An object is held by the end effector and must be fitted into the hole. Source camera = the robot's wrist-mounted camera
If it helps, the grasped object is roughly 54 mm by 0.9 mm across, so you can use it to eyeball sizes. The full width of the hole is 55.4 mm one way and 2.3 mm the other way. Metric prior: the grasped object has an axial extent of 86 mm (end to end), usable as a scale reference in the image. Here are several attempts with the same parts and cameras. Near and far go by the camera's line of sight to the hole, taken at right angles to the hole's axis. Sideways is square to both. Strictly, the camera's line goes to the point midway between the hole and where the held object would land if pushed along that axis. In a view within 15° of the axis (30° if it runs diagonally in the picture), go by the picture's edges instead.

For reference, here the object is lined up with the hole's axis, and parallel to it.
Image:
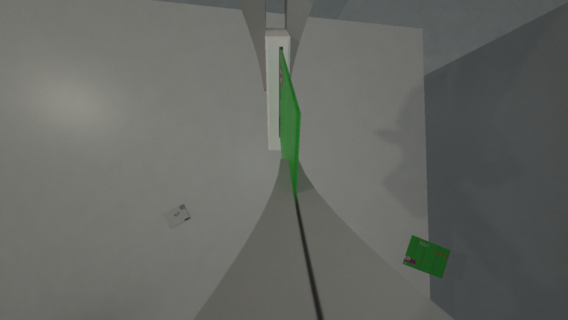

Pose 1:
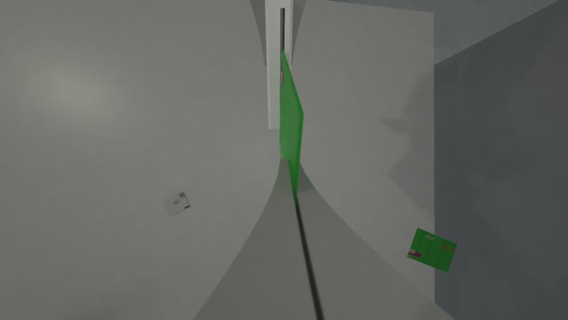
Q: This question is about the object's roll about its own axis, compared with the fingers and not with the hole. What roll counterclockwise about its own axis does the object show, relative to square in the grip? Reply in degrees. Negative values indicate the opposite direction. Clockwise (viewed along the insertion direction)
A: -1
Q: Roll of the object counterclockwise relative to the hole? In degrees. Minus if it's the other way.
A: -1
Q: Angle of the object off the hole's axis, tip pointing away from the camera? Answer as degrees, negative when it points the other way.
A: +1
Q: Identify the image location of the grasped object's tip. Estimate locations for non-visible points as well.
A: (281, 99)
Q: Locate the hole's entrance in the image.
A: (282, 68)
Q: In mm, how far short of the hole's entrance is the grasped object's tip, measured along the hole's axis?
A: Hard to tell when looking along the axis: about 0 to 10 mm. A side view would settle it.

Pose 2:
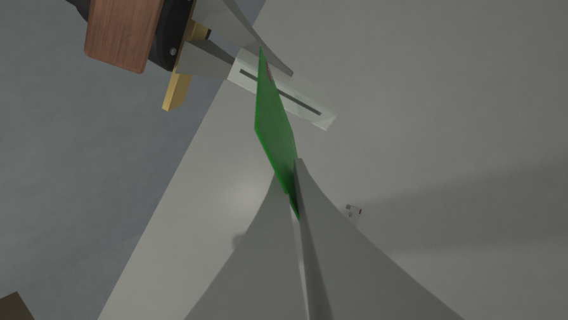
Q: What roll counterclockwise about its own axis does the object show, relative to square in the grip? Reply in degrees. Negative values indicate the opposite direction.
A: +20
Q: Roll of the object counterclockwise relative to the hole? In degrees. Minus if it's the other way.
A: -41
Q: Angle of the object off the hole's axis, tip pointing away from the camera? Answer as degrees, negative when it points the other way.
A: -2
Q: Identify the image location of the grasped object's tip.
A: (278, 94)
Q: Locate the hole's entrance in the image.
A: (283, 93)
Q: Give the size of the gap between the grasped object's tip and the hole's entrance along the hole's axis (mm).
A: 4 mm

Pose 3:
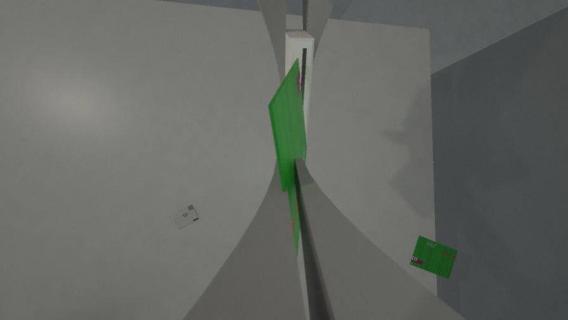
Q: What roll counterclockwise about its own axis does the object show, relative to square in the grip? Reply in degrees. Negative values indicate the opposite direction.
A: +8
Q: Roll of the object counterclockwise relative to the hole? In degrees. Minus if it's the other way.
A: +8
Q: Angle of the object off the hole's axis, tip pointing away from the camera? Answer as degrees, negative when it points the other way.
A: +7
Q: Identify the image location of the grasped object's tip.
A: (302, 106)
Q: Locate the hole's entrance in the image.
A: (302, 98)
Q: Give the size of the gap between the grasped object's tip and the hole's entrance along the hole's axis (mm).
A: 4 mm

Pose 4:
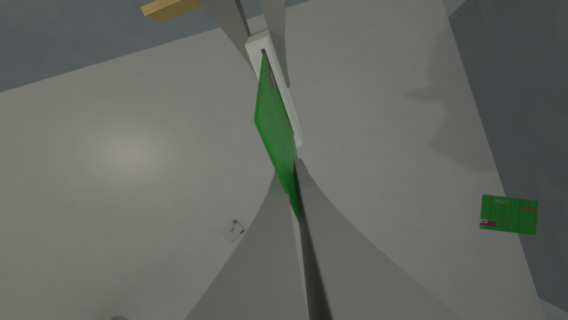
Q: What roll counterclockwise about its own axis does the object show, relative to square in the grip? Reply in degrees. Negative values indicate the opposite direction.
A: +19
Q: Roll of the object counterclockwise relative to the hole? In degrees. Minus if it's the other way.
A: 0
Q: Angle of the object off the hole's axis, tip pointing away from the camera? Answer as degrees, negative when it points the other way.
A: 0
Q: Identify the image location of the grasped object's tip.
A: (280, 99)
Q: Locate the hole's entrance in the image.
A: (279, 97)
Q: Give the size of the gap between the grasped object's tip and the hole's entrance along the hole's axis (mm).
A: 3 mm

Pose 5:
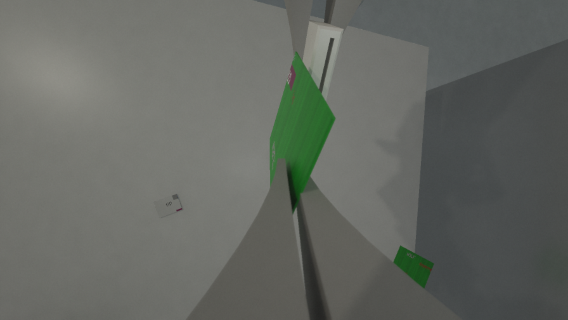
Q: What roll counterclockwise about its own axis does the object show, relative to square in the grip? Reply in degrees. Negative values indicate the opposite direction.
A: -16
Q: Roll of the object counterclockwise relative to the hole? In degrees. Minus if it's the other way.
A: -8
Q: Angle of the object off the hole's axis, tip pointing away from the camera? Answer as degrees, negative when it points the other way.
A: 0
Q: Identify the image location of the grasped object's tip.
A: (281, 99)
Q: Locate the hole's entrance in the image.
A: (320, 91)
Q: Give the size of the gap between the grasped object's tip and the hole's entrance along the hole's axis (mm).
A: 0 mm

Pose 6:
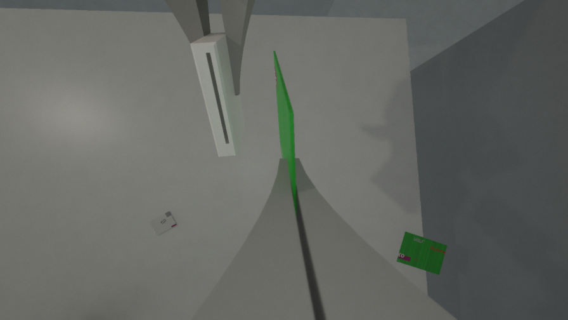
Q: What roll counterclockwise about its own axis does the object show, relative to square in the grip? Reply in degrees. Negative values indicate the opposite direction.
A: +4
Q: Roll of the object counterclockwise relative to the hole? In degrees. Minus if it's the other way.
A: 0
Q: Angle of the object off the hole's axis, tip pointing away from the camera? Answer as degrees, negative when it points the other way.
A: +1
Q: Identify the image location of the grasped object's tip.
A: (277, 100)
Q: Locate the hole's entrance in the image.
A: (218, 103)
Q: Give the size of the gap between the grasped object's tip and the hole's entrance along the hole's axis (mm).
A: 2 mm

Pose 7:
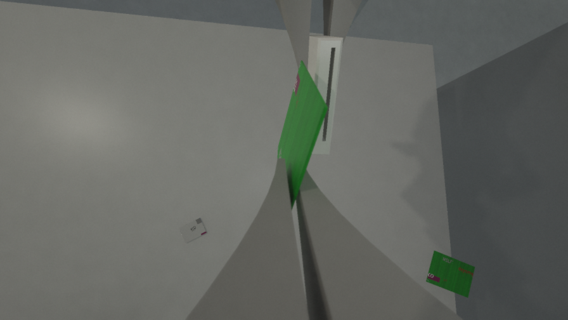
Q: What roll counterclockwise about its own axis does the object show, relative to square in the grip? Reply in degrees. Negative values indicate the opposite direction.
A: -14
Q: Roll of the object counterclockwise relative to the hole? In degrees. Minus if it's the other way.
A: -14
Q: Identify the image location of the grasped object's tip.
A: (289, 107)
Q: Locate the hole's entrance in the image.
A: (328, 98)
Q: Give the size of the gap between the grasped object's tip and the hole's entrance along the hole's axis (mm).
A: 1 mm
